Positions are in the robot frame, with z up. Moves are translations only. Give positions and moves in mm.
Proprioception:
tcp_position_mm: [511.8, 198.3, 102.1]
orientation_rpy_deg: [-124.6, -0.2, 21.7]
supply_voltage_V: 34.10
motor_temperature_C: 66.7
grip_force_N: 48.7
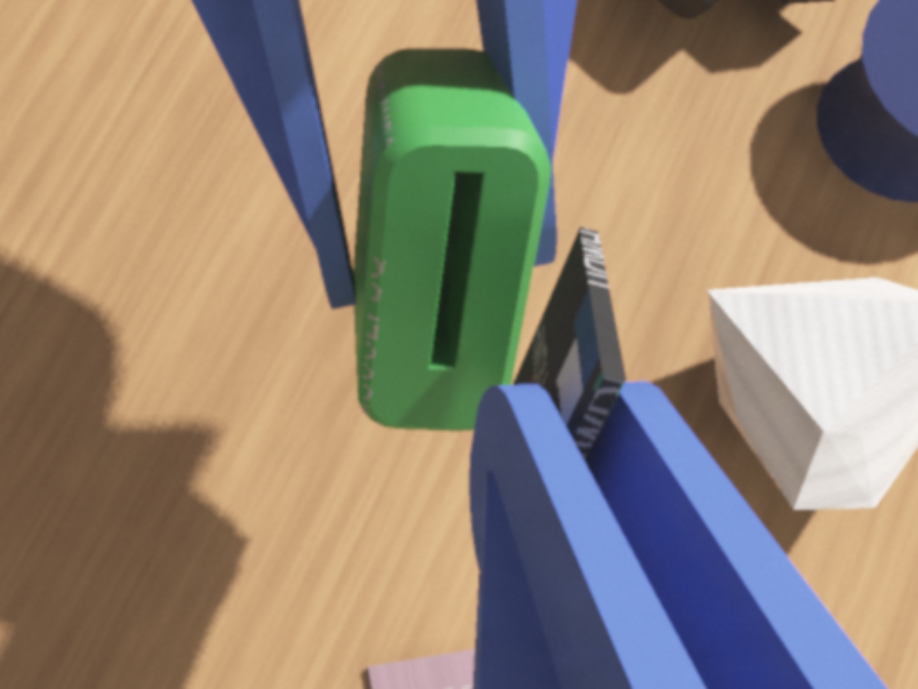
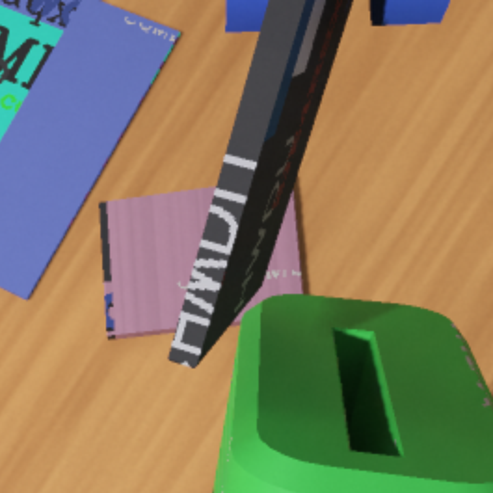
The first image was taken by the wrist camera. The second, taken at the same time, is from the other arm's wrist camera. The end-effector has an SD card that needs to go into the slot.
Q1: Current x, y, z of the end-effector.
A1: [511.8, 198.3, 102.1]
